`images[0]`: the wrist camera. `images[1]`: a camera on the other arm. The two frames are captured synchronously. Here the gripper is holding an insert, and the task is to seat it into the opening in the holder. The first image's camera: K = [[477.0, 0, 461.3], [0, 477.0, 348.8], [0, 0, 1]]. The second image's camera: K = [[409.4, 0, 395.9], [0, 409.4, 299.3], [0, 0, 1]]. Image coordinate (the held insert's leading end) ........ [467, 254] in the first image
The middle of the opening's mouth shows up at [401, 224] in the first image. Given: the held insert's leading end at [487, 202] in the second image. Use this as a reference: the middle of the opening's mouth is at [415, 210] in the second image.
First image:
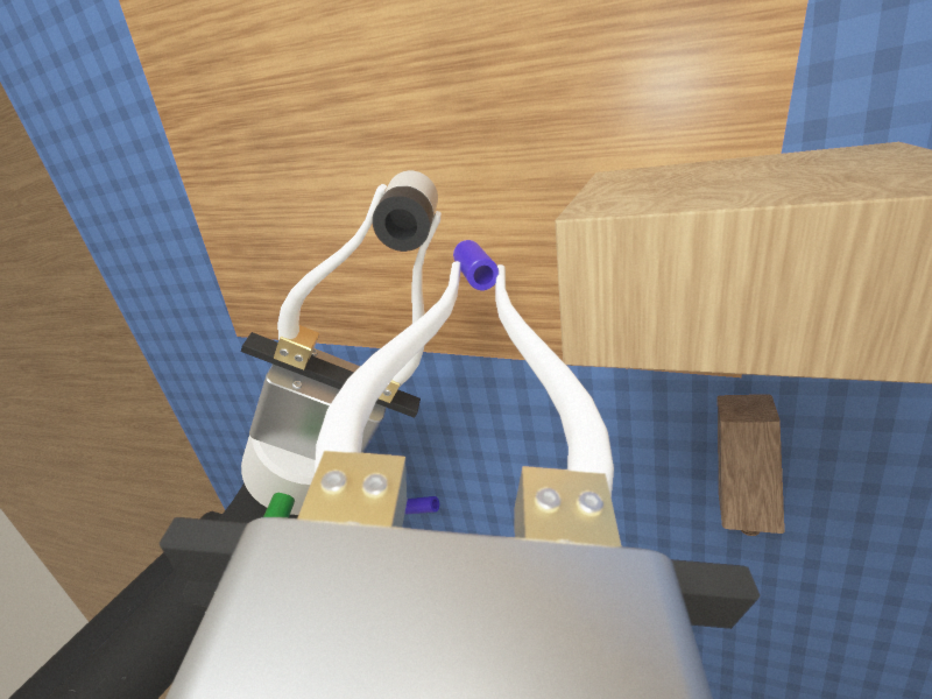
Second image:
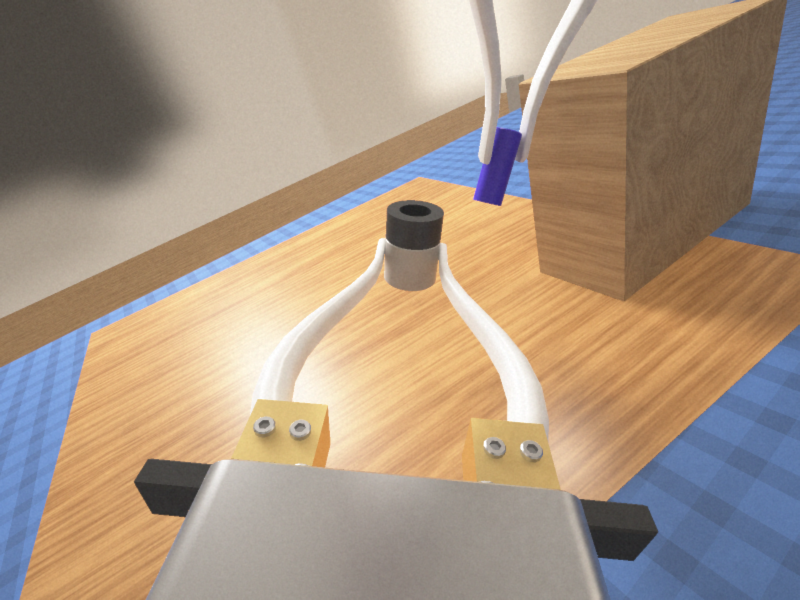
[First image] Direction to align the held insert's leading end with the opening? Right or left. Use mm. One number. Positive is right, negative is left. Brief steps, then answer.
Leading end at [467, 254], opening at [401, 224]
Gap along the axis ≈ 4.4 mm
Pushed straight in, it lands at [468, 249]
Its miss has a component of 71.1 px right
Scale that way ≈ 2.46 px/mm
Offset = 71.1 / 2.46 = 28.9 mm
Answer: -28.9
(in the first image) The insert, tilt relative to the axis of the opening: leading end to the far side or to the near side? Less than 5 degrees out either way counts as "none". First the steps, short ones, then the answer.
Leading end at [467, 254]
20 mm back along its center line: [478, 268]
If it were straight, that would be at [464, 278]
The difference has a component of 11.8 px to the near side
At about 2.4 px/mm, that's 11.8 / 2.4 = 4.9 mm
Its tail end leans asin(4.9 / 20) = 14° that way, so its leading end points to the far side
Answer: Far side
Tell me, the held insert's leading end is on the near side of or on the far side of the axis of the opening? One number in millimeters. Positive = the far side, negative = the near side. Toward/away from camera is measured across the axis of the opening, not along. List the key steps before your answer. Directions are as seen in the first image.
The first image: leading end at [467, 254], opening at [401, 224]
The second image: leading end at [487, 202], opening at [415, 210]
Let g be the gap along the axis, d the offset away from the first image's camera, and s the offset to the right in the first image
s ≈ 28.9 mm
In the first image it looks -0.4 mm out along the axis: 0.43 g + 0.89 d - 0.15 s = -0.4
In the second image it looks 5.1 mm out along the axis: 0.93 g - 0.36 d + 0.07 s = 5.1
Solving: g = 4.2 mm, d = 2.4 mm
Answer: 2.4
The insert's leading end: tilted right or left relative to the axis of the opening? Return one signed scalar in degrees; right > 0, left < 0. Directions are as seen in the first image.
-11
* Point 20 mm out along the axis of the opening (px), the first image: [392, 246]
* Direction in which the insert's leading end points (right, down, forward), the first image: [-0.19, -0.44, 0.88]
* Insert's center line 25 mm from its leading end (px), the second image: [505, 138]
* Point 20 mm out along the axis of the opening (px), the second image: [419, 160]
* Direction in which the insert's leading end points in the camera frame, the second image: [-0.22, 0.93, 0.30]
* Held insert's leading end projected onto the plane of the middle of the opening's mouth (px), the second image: [485, 212]
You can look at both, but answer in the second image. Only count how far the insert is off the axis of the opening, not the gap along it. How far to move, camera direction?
5.5 mm toward the camera.
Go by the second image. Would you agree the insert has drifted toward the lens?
No
